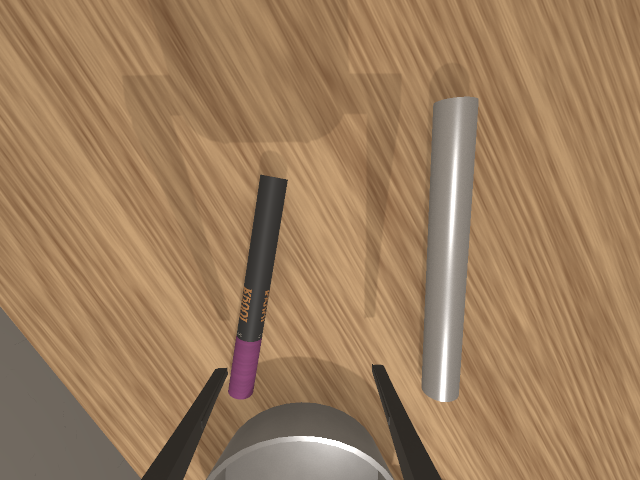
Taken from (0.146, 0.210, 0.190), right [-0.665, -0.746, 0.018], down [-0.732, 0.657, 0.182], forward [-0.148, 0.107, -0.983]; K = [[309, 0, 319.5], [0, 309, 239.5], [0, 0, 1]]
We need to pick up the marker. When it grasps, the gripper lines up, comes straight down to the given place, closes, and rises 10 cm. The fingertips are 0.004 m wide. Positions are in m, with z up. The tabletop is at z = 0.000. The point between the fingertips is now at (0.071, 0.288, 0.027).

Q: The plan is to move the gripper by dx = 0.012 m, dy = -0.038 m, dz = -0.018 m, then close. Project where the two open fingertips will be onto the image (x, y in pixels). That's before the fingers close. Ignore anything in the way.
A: (265, 303) and (400, 301)

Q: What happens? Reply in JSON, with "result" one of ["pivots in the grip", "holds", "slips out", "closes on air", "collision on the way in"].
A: {"result": "collision on the way in"}

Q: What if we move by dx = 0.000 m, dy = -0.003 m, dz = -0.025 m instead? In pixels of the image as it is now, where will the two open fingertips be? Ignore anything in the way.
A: (241, 345) and (368, 342)
